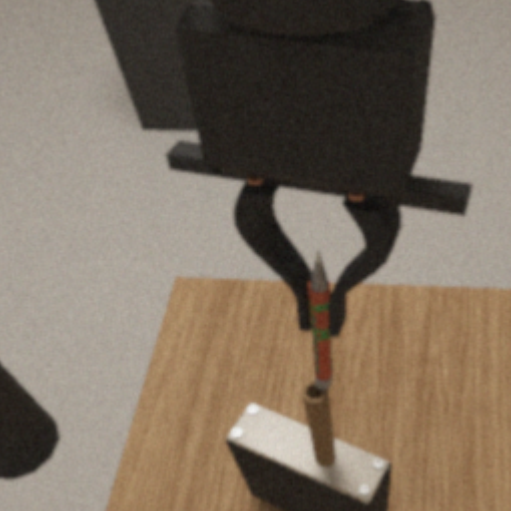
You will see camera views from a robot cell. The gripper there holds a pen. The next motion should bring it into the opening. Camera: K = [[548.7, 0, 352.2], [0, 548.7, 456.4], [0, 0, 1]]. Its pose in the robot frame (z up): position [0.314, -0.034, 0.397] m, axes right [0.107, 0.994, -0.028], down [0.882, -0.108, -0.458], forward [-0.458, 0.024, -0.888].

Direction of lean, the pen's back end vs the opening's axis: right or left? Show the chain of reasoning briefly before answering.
Leading end at (323, 383)
50 mm back along its center line: (321, 318)
If it were straight, that would be at (315, 315)
The difference has a component of 5.6 px right
At about 2.35 px/mm, that's 5.6 / 2.35 = 2.4 mm
Its back end leans asin(2.4 / 50) = 3° that way, so its leading end points left
So: Right
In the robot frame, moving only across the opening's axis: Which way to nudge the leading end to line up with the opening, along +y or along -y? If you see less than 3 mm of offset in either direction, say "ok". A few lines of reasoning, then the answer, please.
Move right ≈ -5.0 mm, along [-0.04, 1.00, 0.00]
Move farther from the camera ≈ -3.3 mm, along [-1.00, -0.04, 0.00]
y: -5.0 × 1.0 + -3.3 × -0.04 = -4.9 mm
So: -y
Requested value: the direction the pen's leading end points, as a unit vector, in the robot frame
[-0.04, -0.05, -1.00]
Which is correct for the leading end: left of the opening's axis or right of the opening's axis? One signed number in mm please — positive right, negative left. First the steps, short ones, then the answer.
Leading end at (323, 383), opening at (315, 391)
Gap along the axis ≈ 1.3 mm
Pushed straight in, it lands at (324, 384)
Its miss has a component of 9.8 px right
Scale that way ≈ 1.97 px/mm
Offset = 9.8 / 1.97 = 5.0 mm
So: 5.0
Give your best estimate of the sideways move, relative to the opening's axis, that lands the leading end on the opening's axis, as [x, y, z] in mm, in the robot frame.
[3.5, -4.8, 0.0]
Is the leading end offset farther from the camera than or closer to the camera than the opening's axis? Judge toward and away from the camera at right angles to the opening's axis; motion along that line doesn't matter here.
Farther
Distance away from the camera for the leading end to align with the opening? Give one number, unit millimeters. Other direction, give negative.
-3.3
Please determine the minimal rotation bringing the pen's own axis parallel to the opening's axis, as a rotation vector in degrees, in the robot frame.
[3, -2, 0]
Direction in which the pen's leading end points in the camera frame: [-0.02, 0.43, 0.90]
